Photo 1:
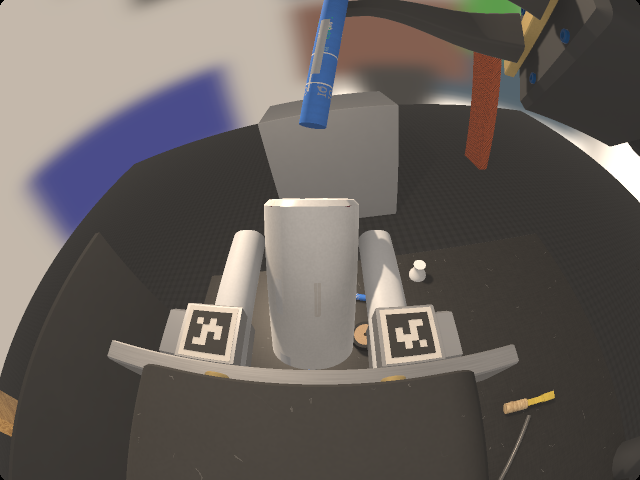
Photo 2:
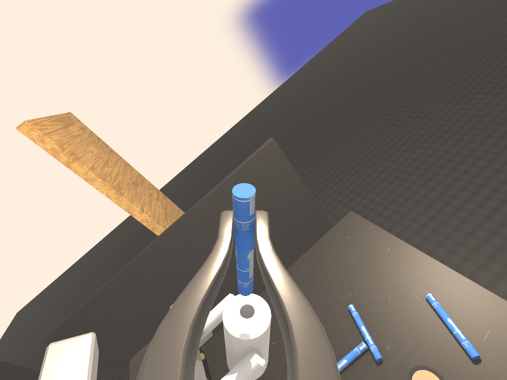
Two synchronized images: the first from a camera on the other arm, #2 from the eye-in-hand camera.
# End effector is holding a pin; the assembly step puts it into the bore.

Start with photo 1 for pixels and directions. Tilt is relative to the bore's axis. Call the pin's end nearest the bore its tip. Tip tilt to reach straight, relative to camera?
4° toward the camera.
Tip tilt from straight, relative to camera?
4° away from the camera.
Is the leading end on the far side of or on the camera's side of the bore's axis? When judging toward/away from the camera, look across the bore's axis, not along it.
Camera's side
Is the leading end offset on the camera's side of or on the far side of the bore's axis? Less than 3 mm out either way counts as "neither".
neither
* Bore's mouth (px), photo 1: [309, 198]
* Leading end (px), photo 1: [312, 125]
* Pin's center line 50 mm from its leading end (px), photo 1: [332, 18]
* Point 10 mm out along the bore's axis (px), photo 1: [309, 171]
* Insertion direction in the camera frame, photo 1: [0.00, 0.98, 0.18]
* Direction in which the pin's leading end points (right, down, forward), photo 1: [-0.15, 0.96, 0.25]
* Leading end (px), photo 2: [245, 288]
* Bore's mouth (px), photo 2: [247, 311]
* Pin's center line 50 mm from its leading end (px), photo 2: [244, 239]
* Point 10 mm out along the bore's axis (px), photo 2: [247, 302]
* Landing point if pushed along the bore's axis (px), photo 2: [245, 313]
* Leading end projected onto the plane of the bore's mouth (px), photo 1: [312, 198]
